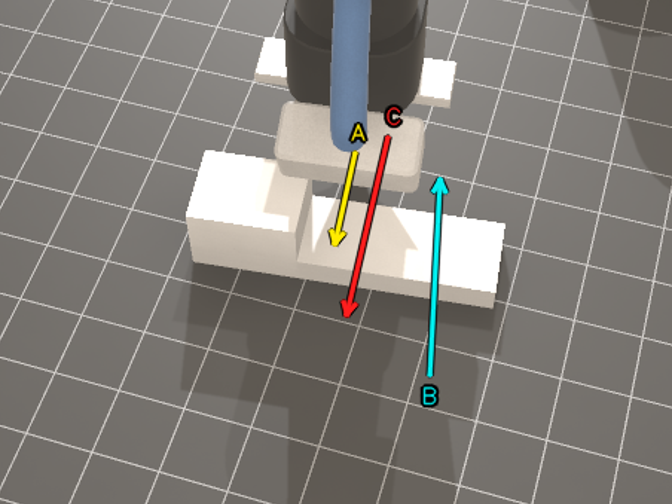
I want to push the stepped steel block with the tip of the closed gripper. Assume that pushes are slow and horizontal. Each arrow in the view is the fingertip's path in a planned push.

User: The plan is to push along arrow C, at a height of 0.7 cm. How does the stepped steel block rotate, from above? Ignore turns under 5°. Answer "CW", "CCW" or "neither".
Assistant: CW
